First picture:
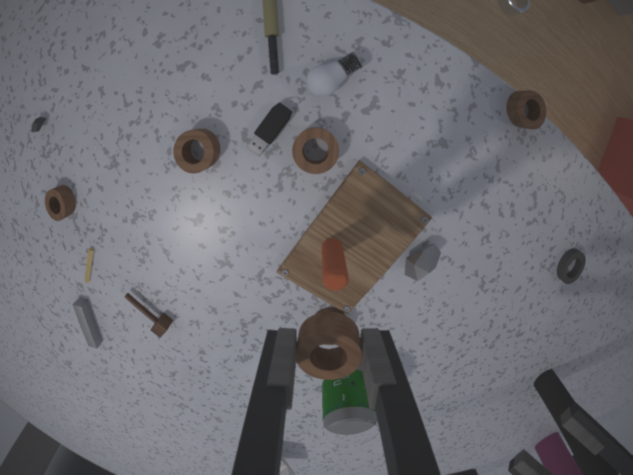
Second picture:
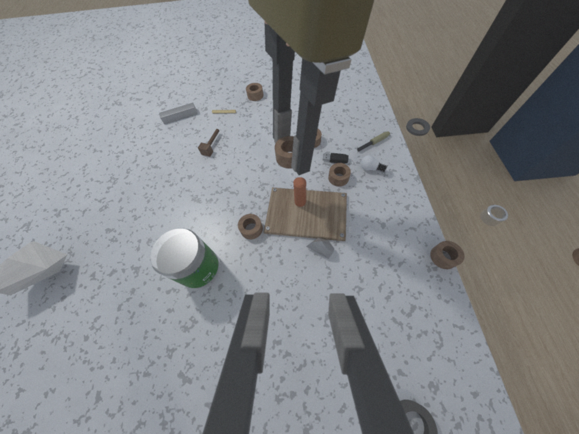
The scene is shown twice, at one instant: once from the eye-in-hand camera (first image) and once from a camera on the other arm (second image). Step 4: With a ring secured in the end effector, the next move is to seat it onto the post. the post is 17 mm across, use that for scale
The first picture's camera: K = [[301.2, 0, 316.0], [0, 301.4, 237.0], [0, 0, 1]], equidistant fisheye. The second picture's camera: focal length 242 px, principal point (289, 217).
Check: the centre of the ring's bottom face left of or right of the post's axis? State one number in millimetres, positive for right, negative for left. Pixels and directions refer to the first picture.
-7
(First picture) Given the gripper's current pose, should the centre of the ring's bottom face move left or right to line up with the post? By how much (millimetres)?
right, 7 mm
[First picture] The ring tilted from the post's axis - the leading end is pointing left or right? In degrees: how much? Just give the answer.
right, 2 degrees
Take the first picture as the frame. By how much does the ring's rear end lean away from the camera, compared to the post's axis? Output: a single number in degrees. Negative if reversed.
-2
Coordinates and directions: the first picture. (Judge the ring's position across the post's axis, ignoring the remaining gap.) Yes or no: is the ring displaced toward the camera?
No
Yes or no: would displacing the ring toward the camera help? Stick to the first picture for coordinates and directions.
Yes
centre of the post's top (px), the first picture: (336, 281)
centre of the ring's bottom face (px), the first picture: (328, 336)
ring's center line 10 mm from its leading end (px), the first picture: (328, 348)
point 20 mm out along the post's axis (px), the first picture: (338, 298)
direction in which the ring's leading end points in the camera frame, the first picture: [0.04, -0.36, 0.93]
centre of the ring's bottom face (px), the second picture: (290, 157)
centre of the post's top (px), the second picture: (299, 181)
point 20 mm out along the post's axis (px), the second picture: (299, 171)
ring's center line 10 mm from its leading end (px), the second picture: (289, 151)
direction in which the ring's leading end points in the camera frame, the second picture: [0.05, 0.51, 0.86]
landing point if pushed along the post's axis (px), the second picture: (291, 180)
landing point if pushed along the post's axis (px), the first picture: (326, 291)
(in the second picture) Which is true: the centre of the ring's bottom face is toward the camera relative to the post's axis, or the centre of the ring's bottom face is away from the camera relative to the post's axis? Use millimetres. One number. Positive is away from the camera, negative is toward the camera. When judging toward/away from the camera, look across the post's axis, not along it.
2
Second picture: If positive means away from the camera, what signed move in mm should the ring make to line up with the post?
-2 mm
